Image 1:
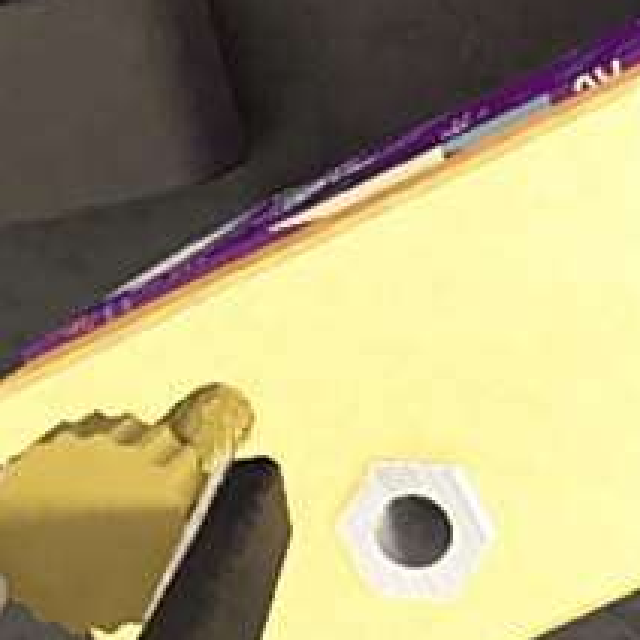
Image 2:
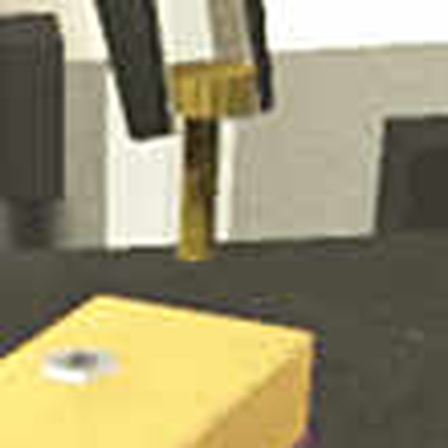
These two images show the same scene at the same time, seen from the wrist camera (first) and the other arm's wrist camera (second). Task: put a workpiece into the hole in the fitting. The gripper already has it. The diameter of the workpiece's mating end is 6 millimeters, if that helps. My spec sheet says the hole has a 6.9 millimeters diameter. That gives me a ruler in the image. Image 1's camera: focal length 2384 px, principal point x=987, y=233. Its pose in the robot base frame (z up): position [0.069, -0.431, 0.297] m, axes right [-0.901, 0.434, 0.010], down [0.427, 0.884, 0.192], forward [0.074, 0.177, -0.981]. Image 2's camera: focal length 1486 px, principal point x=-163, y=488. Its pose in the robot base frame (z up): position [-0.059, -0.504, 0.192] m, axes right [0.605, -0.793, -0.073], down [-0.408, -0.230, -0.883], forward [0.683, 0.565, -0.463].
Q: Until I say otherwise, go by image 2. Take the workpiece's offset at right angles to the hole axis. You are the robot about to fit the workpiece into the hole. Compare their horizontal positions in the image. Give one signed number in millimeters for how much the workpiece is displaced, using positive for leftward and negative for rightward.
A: -17.7 mm

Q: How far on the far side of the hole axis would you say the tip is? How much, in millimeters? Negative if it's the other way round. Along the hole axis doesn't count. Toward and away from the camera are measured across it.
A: -6.8

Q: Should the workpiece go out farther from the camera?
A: Yes

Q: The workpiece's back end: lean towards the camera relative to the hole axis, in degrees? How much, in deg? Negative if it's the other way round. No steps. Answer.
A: -1
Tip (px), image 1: x=219, y=417
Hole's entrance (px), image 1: x=414, y=532
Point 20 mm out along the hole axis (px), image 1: x=358, y=610
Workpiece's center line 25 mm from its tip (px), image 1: x=103, y=520
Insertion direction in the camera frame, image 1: [-0.01, -0.19, 0.98]
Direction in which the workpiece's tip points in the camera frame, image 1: [0.00, -0.21, 0.98]
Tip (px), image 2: x=196, y=255
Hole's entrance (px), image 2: x=80, y=360
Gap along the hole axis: 20.5 mm
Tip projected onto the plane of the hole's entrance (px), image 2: x=191, y=378
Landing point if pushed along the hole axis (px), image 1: x=291, y=354

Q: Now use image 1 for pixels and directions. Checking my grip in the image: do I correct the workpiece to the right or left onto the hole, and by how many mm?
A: Right, 10.0 mm
